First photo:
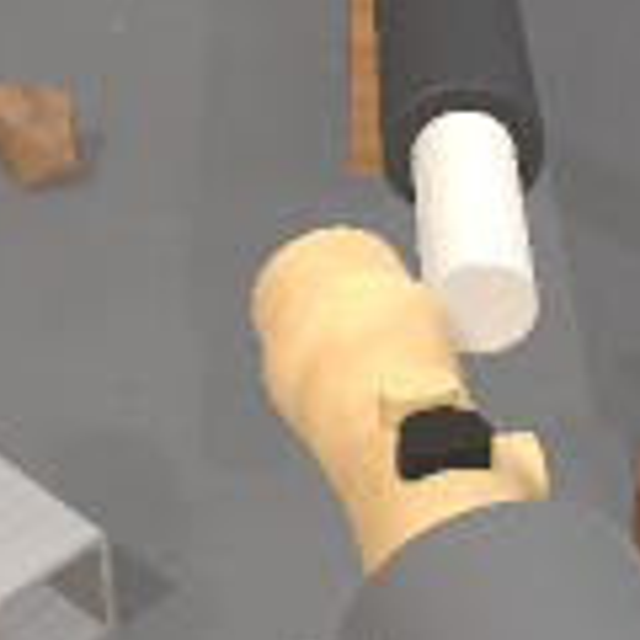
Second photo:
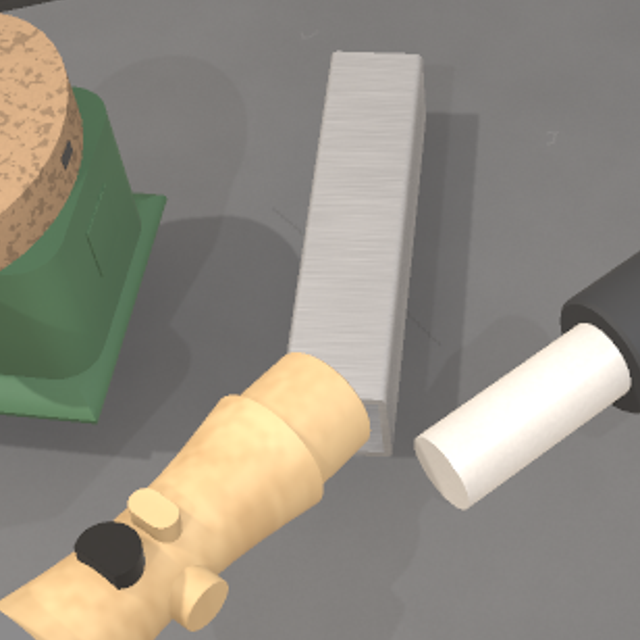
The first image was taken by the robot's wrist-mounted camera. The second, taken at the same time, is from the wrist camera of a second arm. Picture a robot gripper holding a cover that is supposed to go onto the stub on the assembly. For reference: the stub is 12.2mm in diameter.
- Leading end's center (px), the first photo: [329, 297]
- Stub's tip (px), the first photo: [480, 308]
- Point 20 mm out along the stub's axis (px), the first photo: [494, 431]
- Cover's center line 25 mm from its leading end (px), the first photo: [395, 431]
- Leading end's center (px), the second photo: [325, 399]
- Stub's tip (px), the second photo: [441, 473]
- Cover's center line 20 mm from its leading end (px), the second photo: [226, 490]
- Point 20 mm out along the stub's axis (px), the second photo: [326, 555]
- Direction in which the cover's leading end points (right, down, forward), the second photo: [0.58, -0.62, 0.53]
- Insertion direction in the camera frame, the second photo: [0.76, -0.55, 0.35]
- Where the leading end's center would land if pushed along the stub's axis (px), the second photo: [366, 371]
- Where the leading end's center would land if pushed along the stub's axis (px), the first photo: [329, 256]
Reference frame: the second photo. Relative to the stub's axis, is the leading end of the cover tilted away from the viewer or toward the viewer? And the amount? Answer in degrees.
13° away
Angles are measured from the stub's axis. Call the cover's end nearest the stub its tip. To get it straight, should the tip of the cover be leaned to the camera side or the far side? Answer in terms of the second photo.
Lean it 13° to the camera side.
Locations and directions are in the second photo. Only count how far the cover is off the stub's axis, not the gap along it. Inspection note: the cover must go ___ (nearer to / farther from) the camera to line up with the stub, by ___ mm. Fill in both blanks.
Nearer to, 2 mm
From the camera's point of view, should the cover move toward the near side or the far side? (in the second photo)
Toward the near side.
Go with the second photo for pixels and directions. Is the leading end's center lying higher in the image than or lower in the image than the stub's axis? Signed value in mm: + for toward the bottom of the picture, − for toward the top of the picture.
-18
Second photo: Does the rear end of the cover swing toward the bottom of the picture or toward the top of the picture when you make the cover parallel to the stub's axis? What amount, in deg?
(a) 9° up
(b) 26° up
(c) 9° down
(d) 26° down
a
